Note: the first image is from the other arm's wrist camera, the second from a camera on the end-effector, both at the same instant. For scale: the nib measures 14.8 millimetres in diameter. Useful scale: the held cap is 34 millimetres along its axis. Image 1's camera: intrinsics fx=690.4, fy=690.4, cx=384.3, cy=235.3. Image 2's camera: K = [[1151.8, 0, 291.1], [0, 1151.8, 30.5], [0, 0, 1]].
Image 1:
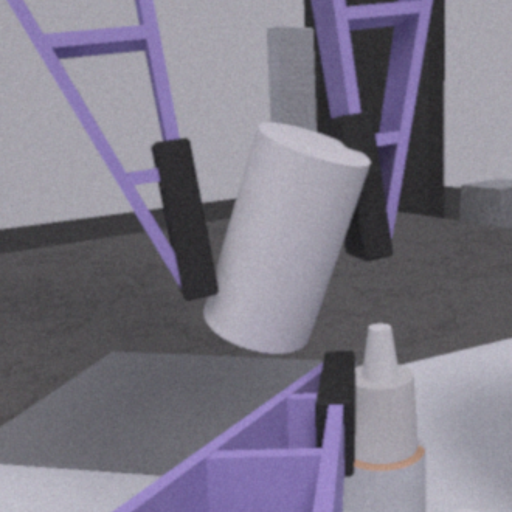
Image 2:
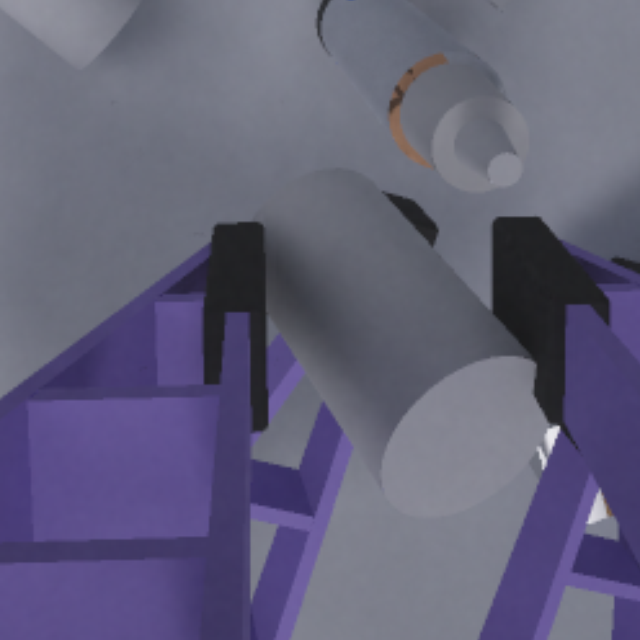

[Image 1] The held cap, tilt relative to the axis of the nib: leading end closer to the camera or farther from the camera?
farther
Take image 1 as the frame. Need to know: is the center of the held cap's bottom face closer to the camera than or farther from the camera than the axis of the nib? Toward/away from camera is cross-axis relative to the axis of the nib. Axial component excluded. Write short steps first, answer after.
Image 1: leading end at (257, 324), nib at (379, 327)
Image 2: leading end at (314, 236), nib at (505, 169)
Let g be the gap along the axis, d the offset away from image 1's camera, and s the offset to the right in image 1
s ≈ -22.6 mm
In image 1 it looks 0.8 mm out along the axis: 0.95 g + 0.32 d + 0.03 s = 0.8
In image 2 it looks -21.5 mm across the axis (right is positive): 0.85 d + 0.52 s = -21.5
Solving: g = 5.4 mm, d = -11.5 mm
=> closer
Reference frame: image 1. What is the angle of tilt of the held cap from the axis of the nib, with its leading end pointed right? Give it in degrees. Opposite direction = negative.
-19
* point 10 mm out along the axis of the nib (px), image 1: (379, 277)
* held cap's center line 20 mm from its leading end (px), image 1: (290, 221)
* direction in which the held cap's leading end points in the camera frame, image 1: [-0.33, 0.90, 0.29]
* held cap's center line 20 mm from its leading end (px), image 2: (397, 344)
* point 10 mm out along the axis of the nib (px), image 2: (533, 198)
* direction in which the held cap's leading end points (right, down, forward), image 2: [-0.41, -0.41, 0.81]
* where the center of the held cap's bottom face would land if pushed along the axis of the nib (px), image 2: (307, 219)
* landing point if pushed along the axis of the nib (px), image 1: (258, 353)
